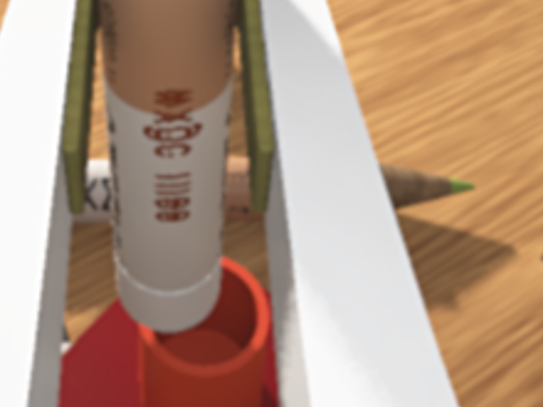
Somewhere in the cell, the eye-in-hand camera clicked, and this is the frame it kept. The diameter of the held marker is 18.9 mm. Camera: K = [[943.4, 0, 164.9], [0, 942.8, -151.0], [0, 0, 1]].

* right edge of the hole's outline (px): (258, 313)
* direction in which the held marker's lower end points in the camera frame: [0.00, 0.79, 0.61]
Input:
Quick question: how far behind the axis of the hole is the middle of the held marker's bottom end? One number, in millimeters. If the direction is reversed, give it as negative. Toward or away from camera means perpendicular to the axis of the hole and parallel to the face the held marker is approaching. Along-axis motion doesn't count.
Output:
2.4
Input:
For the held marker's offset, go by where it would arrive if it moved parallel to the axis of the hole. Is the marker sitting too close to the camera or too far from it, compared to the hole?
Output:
Too far
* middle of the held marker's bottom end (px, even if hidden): (168, 282)
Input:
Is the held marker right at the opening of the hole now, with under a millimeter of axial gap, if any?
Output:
no
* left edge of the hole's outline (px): (148, 309)
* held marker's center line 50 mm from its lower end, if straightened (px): (169, 84)
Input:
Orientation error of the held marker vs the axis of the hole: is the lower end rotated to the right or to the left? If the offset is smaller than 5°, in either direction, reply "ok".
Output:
ok
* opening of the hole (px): (203, 311)
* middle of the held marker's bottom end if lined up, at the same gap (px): (204, 295)
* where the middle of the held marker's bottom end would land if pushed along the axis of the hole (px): (168, 298)
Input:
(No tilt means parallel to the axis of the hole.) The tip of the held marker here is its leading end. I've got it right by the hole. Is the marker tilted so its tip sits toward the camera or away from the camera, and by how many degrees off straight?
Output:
Tip away from the camera, 6°
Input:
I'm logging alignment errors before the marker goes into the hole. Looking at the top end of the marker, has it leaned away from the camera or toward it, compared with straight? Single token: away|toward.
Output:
toward
